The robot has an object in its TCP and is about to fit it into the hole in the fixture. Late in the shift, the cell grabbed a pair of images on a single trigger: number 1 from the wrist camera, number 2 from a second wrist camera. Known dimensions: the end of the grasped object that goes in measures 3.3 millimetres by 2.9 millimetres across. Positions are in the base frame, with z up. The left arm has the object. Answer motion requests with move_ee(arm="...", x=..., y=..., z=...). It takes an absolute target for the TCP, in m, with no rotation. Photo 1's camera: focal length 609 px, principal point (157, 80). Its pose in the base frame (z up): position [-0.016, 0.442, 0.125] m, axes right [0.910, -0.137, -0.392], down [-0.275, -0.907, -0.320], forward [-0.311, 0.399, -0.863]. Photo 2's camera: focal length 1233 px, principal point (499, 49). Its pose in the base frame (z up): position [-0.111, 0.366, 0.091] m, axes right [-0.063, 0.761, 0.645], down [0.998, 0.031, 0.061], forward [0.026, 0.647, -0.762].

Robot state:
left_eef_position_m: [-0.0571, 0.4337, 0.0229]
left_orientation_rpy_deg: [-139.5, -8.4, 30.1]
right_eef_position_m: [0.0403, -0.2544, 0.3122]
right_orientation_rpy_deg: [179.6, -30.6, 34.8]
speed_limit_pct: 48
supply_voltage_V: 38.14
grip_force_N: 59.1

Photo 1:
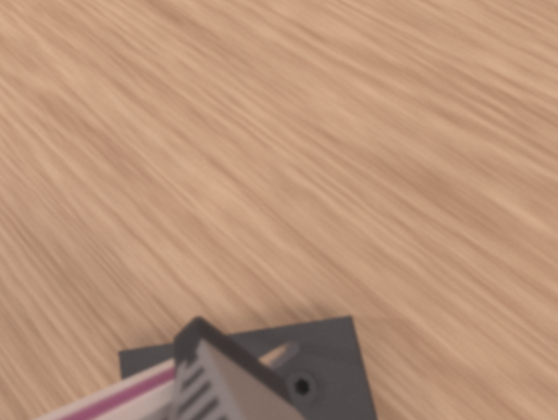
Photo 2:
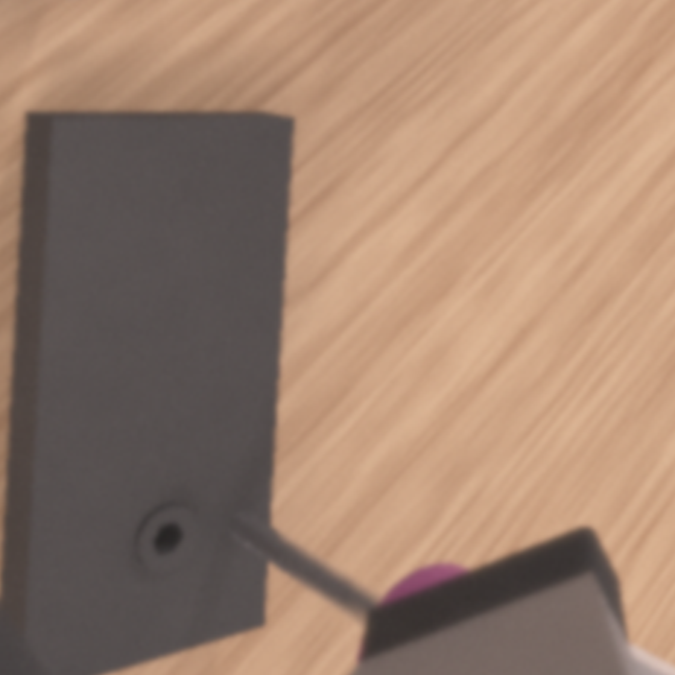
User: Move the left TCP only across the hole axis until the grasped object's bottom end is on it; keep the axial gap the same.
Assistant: move_ee(arm="left", x=-0.0572, y=0.4249, z=0.0229)
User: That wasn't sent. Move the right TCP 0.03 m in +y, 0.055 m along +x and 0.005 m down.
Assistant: move_ee(arm="right", x=0.0953, y=-0.2244, z=0.3072)
